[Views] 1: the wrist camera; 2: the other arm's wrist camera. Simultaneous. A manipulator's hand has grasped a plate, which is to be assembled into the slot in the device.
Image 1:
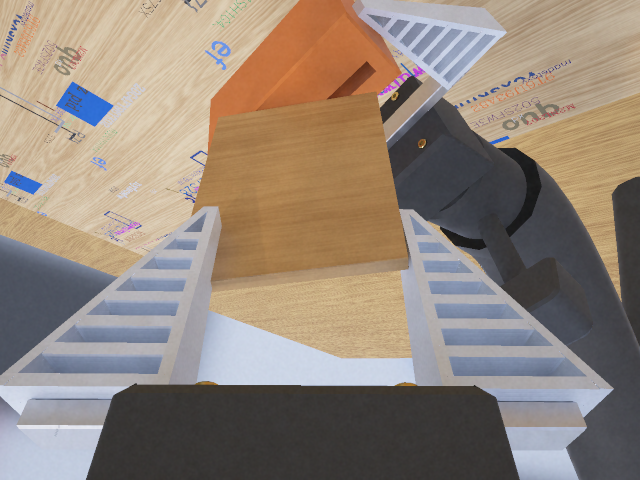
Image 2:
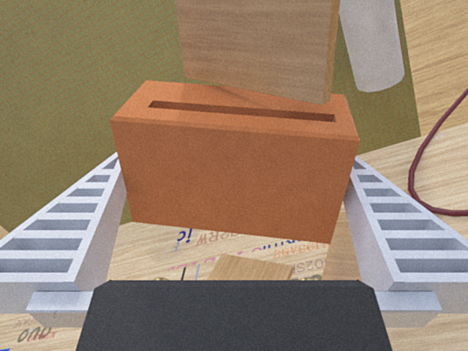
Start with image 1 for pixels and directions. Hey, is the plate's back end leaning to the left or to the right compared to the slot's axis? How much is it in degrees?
7 degrees left

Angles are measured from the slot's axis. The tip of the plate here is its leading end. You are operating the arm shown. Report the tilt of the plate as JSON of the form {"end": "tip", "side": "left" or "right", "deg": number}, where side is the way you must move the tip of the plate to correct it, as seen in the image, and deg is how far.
{"end": "tip", "side": "left", "deg": 7}

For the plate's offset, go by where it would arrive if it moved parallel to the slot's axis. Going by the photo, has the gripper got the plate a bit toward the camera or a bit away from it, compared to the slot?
A bit toward the camera, 10 mm.

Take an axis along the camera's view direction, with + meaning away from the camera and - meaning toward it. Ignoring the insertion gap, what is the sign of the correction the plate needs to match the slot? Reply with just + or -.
+

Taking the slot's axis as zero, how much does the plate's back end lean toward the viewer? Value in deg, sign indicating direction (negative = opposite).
2

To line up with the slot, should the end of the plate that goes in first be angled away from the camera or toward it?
toward

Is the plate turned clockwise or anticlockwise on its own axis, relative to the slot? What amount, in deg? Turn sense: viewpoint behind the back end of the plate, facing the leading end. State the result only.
34 degrees clockwise

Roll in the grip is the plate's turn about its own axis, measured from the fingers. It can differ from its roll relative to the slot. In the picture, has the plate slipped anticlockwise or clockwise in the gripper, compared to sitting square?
anticlockwise

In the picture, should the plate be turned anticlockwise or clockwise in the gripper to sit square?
clockwise
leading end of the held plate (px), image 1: (297, 109)
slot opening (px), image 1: (312, 121)
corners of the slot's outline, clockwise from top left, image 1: (256, 165), (366, 61), (376, 71), (266, 172)
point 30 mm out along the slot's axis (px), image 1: (322, 163)
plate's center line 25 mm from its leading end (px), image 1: (295, 145)
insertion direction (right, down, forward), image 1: [-0.13, -0.72, 0.68]
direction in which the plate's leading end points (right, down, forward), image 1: [-0.01, -0.72, 0.70]
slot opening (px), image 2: (240, 110)
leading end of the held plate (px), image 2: (247, 87)
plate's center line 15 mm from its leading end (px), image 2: (245, 45)
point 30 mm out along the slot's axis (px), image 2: (243, 19)
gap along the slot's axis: 4 mm
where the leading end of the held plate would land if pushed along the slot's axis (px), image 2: (246, 98)
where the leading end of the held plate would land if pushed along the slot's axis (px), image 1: (296, 104)

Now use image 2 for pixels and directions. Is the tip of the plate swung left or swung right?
It's swung right.
